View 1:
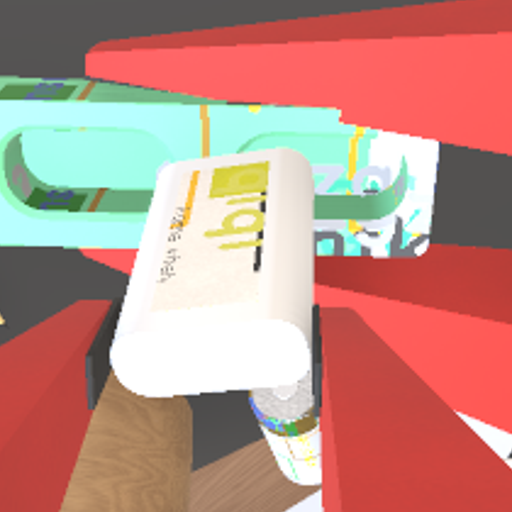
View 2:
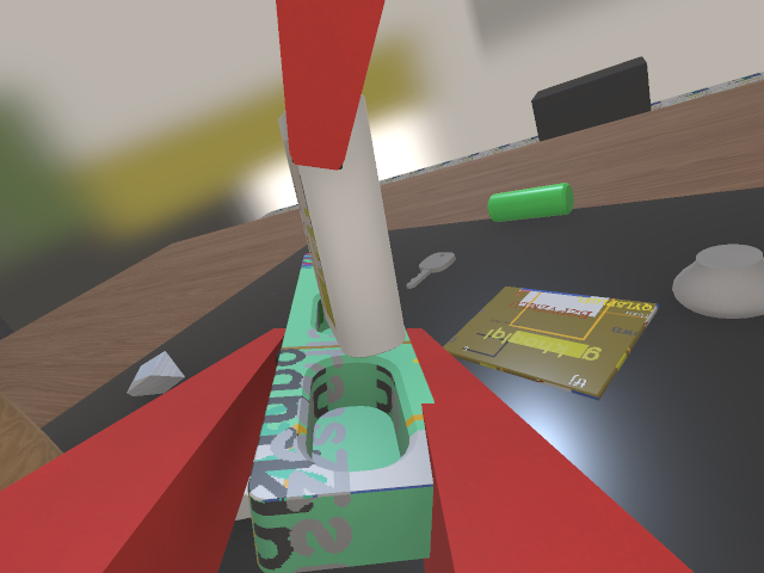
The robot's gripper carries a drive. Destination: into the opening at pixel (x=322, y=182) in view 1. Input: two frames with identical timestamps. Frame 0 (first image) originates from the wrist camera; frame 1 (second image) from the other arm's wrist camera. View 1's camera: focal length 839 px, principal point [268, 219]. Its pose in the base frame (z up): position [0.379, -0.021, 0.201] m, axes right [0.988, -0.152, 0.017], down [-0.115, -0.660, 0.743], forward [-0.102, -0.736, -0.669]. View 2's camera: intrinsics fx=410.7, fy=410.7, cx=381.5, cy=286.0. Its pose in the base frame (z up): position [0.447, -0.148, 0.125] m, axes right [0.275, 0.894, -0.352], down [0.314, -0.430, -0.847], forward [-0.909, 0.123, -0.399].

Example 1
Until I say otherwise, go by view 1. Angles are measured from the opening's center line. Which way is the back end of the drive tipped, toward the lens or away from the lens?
Away from the lens
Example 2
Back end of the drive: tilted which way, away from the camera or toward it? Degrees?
Away from the camera, 10°
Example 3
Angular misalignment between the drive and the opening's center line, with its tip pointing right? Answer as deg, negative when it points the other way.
0
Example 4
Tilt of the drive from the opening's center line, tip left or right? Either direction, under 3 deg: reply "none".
none
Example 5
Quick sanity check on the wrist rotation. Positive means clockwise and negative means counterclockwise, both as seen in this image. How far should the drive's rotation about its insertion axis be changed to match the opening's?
11°
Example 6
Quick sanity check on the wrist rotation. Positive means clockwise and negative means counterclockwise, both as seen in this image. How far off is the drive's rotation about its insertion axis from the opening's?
-11°
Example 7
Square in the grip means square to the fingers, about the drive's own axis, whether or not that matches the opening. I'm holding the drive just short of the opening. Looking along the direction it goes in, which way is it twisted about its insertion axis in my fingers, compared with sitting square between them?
Counterclockwise
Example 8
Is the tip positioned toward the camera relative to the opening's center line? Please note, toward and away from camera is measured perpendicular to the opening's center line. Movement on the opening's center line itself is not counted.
Yes
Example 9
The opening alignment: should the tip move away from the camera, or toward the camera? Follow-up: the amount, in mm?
Away, 2.3 mm
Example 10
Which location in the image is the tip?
[235, 183]
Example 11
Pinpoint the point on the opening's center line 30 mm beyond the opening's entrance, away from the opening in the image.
[325, 247]
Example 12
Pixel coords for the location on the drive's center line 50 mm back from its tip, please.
[210, 357]
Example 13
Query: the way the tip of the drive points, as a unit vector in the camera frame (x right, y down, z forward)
[0.05, -0.60, 0.80]
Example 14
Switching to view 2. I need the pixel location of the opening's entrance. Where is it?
[354, 400]
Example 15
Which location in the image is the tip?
[362, 326]
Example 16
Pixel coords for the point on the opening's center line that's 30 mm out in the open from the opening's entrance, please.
[351, 265]
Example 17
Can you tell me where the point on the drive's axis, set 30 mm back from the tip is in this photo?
[337, 207]
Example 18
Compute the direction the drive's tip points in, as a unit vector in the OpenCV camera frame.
[0.17, 0.93, 0.33]
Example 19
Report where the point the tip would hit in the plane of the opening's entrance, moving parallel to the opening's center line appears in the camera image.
[362, 357]
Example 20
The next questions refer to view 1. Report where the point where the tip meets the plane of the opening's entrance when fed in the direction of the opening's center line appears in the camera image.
[238, 167]
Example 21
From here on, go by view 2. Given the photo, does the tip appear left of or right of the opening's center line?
Right
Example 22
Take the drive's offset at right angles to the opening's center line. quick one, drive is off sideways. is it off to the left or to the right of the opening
to the right
